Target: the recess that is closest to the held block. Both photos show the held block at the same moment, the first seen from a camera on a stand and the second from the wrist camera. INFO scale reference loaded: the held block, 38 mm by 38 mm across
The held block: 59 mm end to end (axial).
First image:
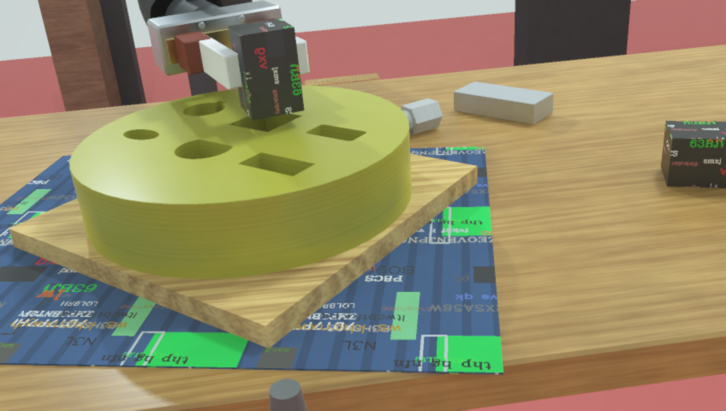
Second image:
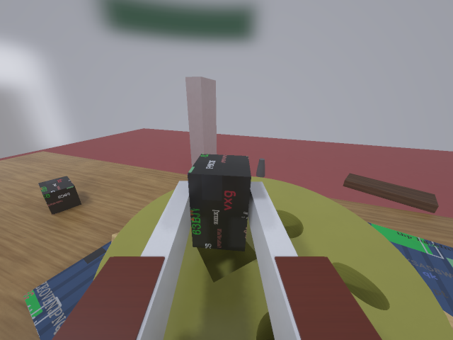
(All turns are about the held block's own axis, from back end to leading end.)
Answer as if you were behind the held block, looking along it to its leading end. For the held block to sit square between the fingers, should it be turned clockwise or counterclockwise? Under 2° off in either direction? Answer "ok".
counterclockwise
